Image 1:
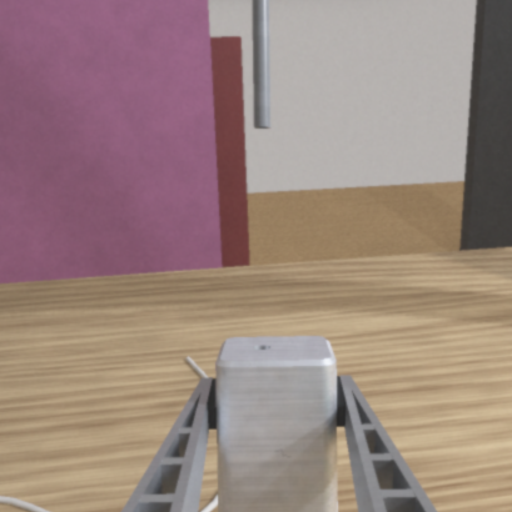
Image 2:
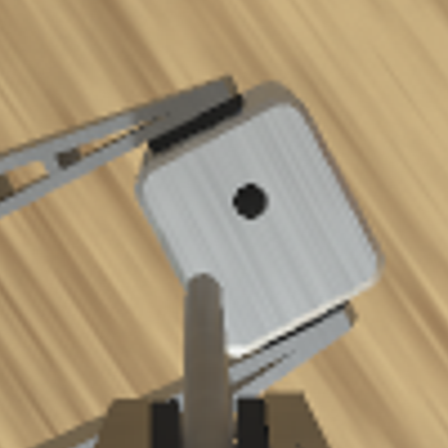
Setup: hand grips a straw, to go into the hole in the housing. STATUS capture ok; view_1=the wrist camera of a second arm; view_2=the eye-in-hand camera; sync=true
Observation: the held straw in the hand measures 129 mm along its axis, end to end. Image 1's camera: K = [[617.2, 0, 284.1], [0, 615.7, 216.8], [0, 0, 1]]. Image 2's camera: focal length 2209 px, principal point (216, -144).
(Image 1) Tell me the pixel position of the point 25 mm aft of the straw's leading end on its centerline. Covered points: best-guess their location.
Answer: (260, 26)

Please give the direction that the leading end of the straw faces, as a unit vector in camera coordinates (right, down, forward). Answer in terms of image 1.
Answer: [0.01, 1.00, 0.04]

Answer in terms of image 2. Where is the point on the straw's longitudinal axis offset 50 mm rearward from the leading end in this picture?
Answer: (206, 365)

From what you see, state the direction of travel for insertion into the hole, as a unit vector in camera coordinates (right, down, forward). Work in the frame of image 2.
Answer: [-0.01, 0.06, 1.00]

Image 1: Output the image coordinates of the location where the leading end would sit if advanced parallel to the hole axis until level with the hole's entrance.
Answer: (265, 355)

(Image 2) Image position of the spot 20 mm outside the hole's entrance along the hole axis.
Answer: (254, 215)

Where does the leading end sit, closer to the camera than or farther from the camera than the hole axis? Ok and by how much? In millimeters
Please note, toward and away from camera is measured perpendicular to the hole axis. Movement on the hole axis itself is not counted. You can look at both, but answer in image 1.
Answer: closer, 8.6 mm

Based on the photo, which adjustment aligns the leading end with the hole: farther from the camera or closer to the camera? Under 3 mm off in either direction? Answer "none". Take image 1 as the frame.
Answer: farther

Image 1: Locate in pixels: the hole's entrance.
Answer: (261, 347)

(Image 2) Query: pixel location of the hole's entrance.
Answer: (250, 201)

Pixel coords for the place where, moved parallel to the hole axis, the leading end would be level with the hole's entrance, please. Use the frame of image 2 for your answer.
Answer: (200, 236)

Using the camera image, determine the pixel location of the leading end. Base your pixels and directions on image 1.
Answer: (262, 127)

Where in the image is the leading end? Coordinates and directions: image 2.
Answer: (203, 292)
